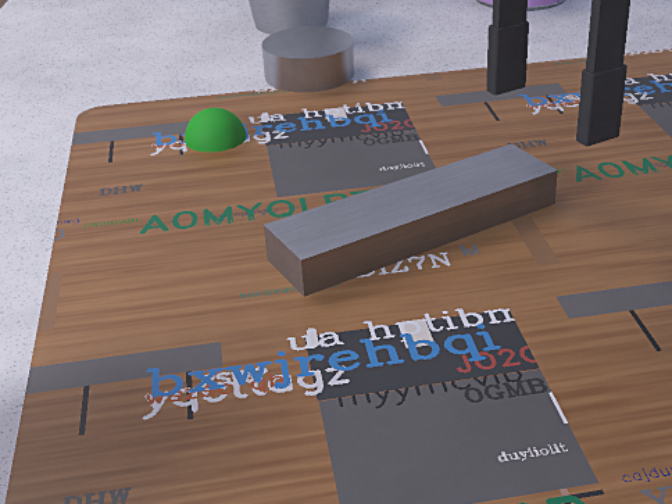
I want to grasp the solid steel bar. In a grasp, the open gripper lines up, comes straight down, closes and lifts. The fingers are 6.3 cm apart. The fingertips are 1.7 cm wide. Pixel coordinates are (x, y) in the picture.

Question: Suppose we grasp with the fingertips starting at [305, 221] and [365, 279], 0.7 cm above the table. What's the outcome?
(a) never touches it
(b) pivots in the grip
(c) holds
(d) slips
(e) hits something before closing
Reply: b
